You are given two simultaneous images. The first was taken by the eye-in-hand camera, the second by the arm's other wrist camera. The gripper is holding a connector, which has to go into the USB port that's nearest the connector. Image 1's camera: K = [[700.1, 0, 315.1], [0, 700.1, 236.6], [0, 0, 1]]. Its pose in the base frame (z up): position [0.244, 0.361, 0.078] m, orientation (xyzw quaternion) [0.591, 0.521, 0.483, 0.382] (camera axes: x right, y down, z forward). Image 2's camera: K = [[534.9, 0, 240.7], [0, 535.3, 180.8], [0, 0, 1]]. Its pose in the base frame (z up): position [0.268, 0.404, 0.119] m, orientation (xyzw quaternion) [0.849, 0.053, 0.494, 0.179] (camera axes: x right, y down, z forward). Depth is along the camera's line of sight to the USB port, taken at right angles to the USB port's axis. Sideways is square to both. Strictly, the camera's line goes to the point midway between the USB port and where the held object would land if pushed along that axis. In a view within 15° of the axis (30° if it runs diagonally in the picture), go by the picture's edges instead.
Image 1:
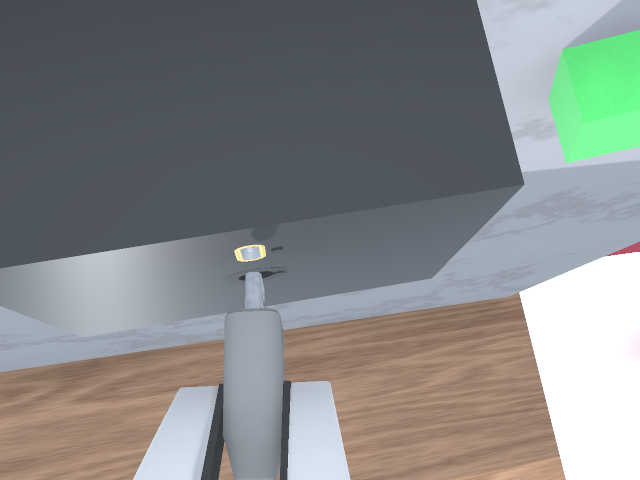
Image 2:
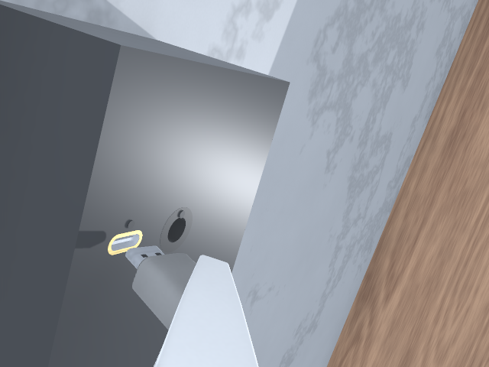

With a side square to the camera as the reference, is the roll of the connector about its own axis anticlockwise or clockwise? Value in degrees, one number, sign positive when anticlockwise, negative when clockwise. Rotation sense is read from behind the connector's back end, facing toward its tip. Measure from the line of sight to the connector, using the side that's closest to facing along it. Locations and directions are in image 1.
5
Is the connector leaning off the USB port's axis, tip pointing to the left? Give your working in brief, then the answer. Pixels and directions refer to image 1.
Tip at [255, 281]
20 mm back along its center line: [255, 406]
If it were straight, that would be at [274, 408]
The difference has a component of 18.6 px to the left
At about 6.75 px/mm, that's 18.6 / 6.75 = 2.8 mm
Its back end leans asin(2.8 / 20) = 8° that way, so its tip points to the right
Answer: no
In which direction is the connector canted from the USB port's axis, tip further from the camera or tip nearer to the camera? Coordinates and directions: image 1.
further
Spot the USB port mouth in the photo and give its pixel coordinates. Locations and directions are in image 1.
[250, 253]
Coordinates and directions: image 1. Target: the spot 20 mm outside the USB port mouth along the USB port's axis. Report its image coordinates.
[270, 378]
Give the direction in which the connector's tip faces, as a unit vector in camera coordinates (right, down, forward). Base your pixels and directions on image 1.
[-0.04, -0.89, 0.46]
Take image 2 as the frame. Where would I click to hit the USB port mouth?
[125, 242]
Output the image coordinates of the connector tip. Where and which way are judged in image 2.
[141, 251]
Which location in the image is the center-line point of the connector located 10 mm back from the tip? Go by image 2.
[167, 278]
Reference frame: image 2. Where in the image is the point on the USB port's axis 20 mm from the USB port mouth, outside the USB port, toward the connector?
[197, 282]
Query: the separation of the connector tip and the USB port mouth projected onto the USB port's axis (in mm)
4.7 mm
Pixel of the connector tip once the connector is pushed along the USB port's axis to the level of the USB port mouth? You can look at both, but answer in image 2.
[125, 242]
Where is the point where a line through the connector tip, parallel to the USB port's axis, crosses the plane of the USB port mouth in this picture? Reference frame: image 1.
[250, 253]
